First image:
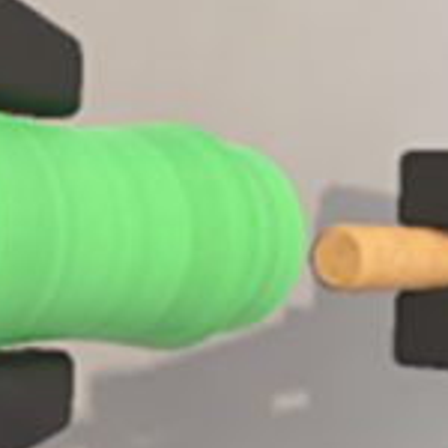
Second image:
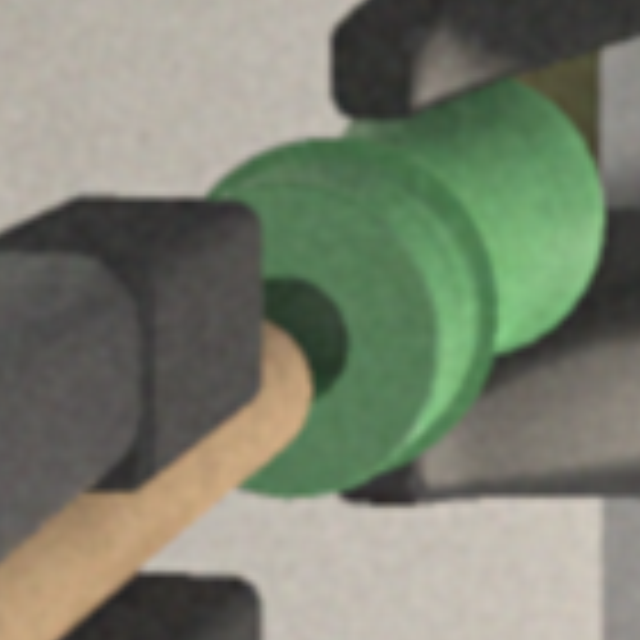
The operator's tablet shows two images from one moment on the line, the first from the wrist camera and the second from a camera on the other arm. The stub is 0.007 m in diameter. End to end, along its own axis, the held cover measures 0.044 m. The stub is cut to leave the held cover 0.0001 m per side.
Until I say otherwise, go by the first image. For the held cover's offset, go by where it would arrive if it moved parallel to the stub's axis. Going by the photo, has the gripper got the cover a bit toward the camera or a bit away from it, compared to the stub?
A bit away from the camera, 3.1 mm.
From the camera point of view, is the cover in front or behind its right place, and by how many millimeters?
Behind, 3.1 mm
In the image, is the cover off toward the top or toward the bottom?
Top
